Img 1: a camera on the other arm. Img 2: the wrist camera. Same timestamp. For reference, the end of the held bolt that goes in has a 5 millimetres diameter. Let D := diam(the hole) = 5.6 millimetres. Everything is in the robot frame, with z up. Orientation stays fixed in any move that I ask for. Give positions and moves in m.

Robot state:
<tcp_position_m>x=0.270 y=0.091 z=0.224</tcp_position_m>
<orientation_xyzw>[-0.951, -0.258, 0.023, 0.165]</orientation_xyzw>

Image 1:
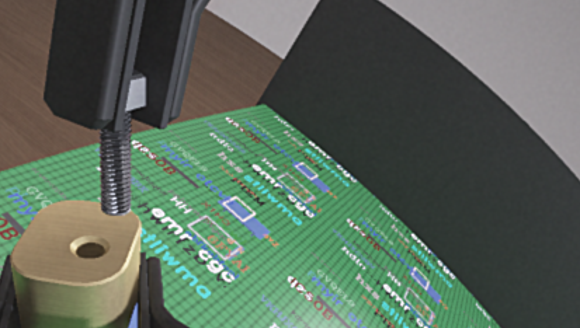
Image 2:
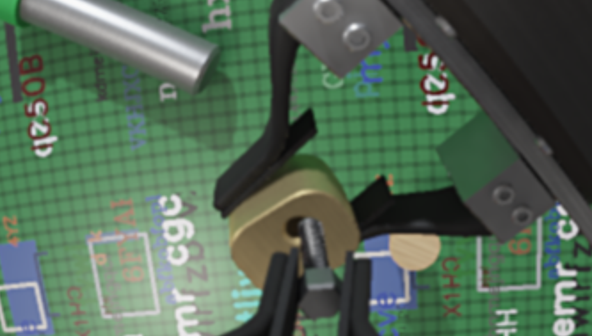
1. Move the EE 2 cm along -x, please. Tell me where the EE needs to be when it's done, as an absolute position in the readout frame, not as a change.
x=0.250 y=0.091 z=0.224
